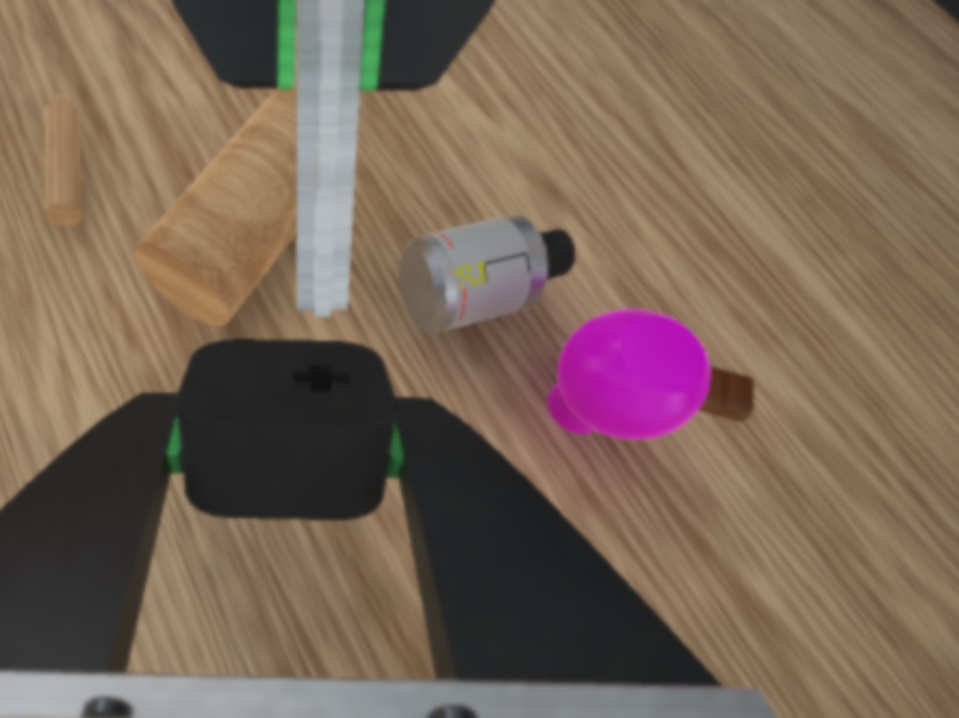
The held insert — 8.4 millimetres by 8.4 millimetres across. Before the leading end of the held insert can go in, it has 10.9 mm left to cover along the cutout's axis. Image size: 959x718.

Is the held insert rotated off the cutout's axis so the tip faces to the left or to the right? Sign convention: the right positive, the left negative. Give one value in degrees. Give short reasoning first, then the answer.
Tip at (321, 307)
30 mm back along its center line: (327, 99)
If it were straight, that would be at (332, 99)
The difference has a component of 5.3 px to the left
At about 7.28 px/mm, that's 5.3 / 7.28 = 0.7 mm
Its back end leans asin(0.7 / 30) = 1° that way, so its tip points to the right
Final answer: 1

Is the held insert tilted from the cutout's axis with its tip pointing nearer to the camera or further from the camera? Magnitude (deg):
further, 1°

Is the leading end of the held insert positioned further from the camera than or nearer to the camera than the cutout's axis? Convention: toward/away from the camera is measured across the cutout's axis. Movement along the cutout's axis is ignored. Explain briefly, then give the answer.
Tip at (321, 307), cutout at (320, 377)
Gap along the axis ≈ 10.9 mm
Pushed straight in, it lands at (318, 366)
Its miss has a component of 11.6 px further from the camera
Scale that way ≈ 2.59 px/mm
Offset = 11.6 / 2.59 = 4.5 mm
Final answer: further

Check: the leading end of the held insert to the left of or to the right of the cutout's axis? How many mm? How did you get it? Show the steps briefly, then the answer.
Tip at (321, 307), cutout at (320, 377)
Gap along the axis ≈ 10.9 mm
Pushed straight in, it lands at (318, 366)
Its miss has a component of 2.8 px to the left
Scale that way ≈ 5.76 px/mm
Offset = 2.8 / 5.76 = 0.5 mm
Final answer: left, 0.5 mm

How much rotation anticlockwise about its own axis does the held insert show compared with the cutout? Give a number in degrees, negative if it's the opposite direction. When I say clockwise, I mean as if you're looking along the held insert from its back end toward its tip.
0
